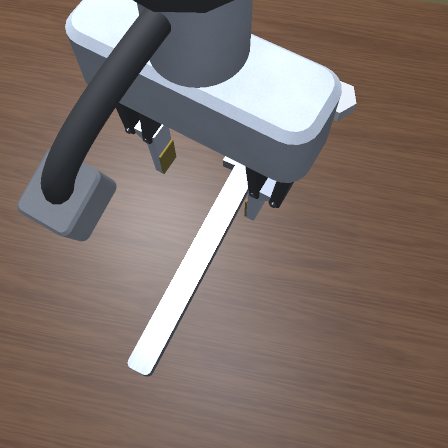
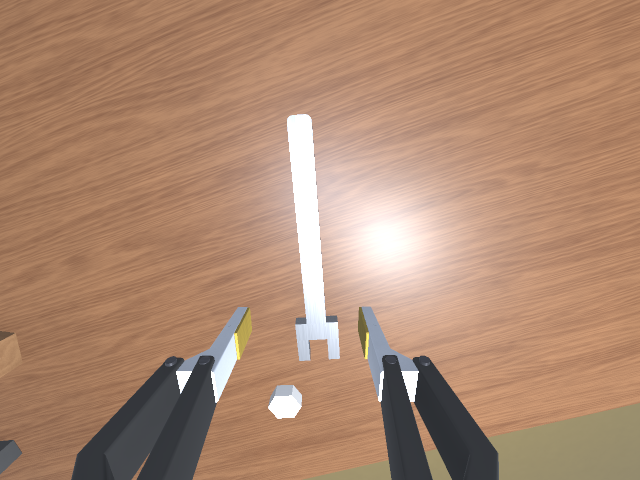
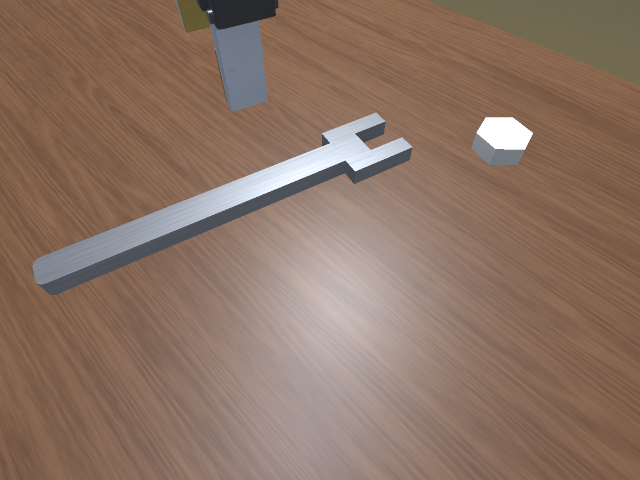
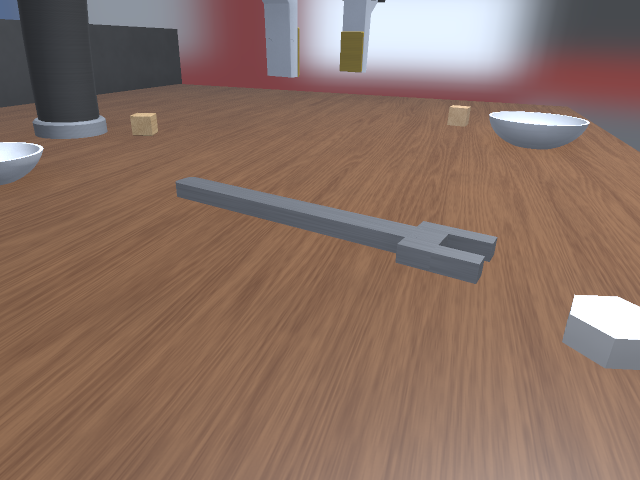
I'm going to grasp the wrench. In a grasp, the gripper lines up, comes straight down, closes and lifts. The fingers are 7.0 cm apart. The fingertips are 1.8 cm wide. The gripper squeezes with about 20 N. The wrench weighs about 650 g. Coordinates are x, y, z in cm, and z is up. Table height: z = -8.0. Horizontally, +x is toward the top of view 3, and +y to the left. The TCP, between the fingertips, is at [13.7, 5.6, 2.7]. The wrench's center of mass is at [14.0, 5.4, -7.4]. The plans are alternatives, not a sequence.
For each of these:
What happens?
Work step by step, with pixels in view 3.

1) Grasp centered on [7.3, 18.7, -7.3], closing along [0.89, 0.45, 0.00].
Open fingertips: [23, 234] and [31, 321]
Their height above the table: 0.7 cm
Way in: clear.
The fingers overlap it by 0.6 cm from their tips.
They only catch its edge, so the first finger pushes it aside.
Answer: A finger catches its edge, and pushes it aside.

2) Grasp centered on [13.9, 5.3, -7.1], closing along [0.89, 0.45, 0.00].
Open fingertips: [237, 160] and [274, 226]
Their height above the table: 0.9 cm
Way in: clear.
The fingers overlap it by 0.4 cm from their tips.
Width at the pads: 2.2 cm
Once gripped, the pads press on it head-on.
Weight: about 650 g
Center of mass: [254, 192], 0.1 cm horizontally from the middle of where it's gripped
The pads can hold that.
Answer: It's held firmly, and lifts cleanly.

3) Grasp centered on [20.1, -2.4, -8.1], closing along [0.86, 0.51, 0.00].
Open fingertips: [336, 117] and [386, 166]
Their height above the table: -0.1 cm
Way in: a finger hits the wrench at [397, 149].
Answer: A finger hits the wrench on the way in.

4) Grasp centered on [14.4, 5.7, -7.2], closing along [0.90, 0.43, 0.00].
Open fingertips: [234, 156] and [268, 220]
Their height above the table: 0.8 cm
Way in: clear.
The fingers overlap it by 0.5 cm from their tips.
Width at the pads: 2.2 cm
Once gripped, the pads press on it head-on.
Weight: about 650 g
Center of mass: [254, 192], 0.1 cm horizontally from the middle of where it's gripped
The pads can hold that.
Answer: It's held firmly, and lifts cleanly.

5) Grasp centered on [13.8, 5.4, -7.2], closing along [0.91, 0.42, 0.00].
Open fingertips: [238, 161] and [272, 228]
Their height above the table: 0.8 cm
Way in: clear.
The fingers overlap it by 0.5 cm from their tips.
Width at the pads: 2.2 cm
Once gripped, the pads press on it head-on.
Weight: about 650 g
Center of mass: [254, 192], 0.1 cm horizontally from the middle of where it's gripped
The pads can hold that.
Answer: It's held firmly, and lifts cleanly.
